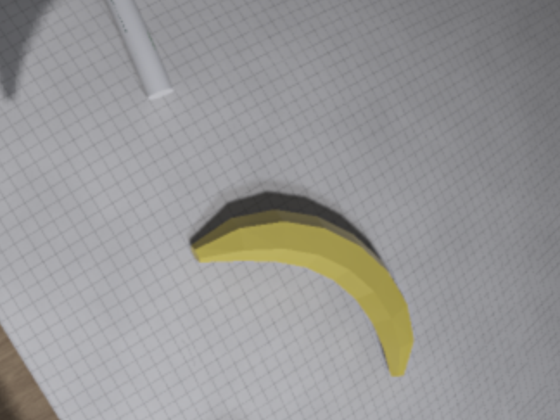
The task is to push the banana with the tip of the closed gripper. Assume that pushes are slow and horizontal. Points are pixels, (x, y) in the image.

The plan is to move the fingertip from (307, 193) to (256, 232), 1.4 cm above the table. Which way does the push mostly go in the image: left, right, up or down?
left

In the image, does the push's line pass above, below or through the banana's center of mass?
Above it

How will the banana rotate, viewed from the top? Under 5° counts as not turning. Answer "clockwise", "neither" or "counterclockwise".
counterclockwise
